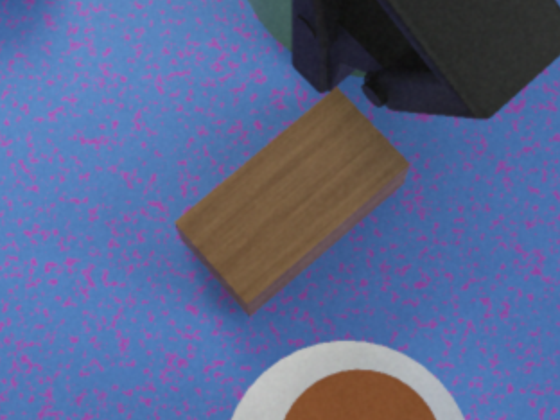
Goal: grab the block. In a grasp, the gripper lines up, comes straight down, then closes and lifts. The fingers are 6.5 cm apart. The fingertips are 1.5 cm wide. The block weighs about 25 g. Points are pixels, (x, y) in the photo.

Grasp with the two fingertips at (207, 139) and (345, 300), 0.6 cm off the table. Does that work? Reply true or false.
true
